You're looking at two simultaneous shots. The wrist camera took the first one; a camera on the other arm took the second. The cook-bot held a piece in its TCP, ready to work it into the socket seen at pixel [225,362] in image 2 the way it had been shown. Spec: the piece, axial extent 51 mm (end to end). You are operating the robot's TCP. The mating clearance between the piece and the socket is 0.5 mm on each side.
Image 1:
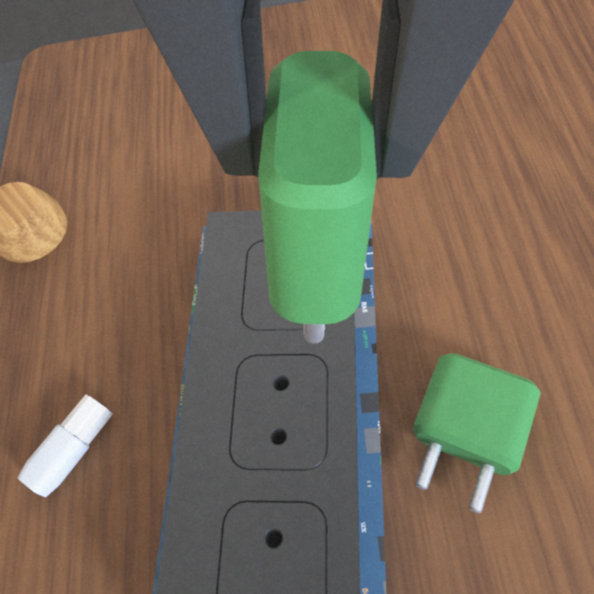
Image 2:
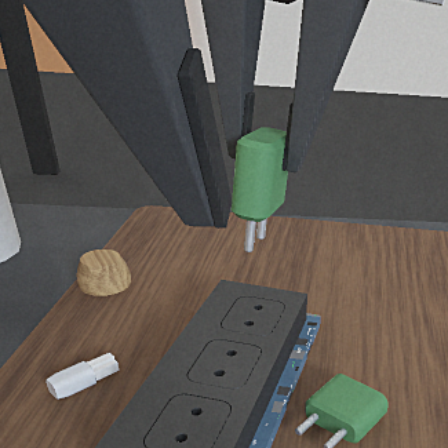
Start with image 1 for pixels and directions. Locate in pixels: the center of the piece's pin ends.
(314, 300)
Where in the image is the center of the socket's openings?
(279, 409)
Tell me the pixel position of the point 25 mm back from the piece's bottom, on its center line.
(316, 224)
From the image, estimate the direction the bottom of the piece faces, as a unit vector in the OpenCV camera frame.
[0.01, 0.59, 0.81]
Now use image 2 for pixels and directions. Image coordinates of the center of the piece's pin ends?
(254, 244)
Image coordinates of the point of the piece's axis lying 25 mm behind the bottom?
(260, 192)
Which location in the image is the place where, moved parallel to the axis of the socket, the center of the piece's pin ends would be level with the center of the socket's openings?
(256, 368)
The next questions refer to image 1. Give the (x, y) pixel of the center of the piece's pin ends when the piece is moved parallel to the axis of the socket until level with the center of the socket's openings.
(332, 409)
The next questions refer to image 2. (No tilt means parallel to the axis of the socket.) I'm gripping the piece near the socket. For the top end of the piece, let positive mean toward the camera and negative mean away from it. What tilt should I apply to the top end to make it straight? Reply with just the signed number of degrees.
5
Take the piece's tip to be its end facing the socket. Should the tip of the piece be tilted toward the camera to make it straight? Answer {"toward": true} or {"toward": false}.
{"toward": false}
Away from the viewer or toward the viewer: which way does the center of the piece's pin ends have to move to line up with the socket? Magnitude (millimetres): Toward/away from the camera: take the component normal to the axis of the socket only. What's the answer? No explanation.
6.4 mm away
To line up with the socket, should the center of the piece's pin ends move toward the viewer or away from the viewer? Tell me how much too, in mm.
6.4 mm away
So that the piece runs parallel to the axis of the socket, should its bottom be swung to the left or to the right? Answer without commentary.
right
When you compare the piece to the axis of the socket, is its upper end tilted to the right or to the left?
right
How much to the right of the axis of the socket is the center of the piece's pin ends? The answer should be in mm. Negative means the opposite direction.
17.0
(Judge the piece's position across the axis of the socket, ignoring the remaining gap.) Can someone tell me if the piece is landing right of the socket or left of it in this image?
It's landing right of it.
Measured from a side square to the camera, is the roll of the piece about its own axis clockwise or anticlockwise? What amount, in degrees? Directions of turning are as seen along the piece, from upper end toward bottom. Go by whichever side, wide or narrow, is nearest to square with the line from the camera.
15° clockwise
